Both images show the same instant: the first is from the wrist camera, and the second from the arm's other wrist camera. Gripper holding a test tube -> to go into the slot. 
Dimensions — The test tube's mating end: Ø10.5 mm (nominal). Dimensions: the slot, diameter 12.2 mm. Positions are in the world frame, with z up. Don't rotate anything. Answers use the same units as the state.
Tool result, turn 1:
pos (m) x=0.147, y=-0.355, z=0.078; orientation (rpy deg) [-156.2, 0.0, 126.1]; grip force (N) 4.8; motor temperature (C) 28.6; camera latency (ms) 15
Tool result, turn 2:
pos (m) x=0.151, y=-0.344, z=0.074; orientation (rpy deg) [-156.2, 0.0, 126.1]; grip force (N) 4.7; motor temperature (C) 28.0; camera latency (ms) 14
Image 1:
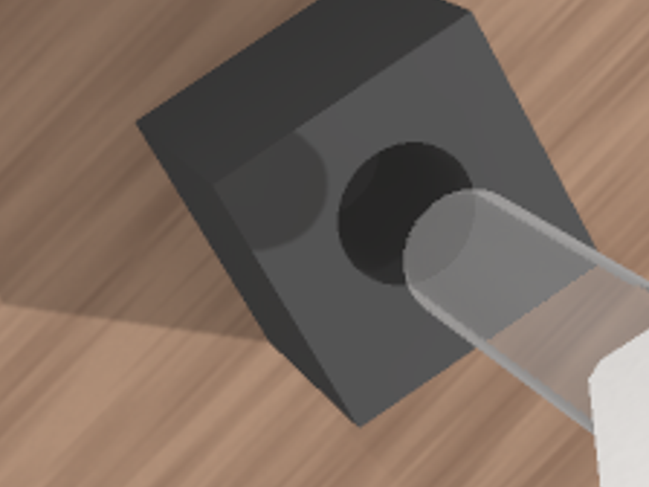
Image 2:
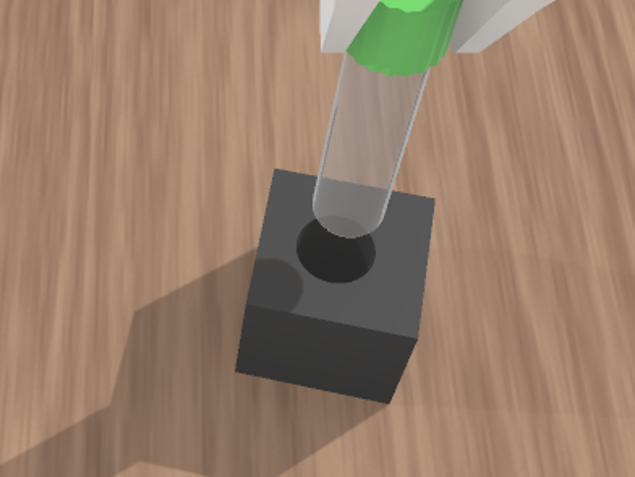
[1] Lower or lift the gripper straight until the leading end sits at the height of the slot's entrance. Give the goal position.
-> x=0.151, y=-0.344, z=0.063
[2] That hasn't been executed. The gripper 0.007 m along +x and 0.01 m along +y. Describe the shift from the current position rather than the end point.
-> x=0.007, y=0.010, z=0.000
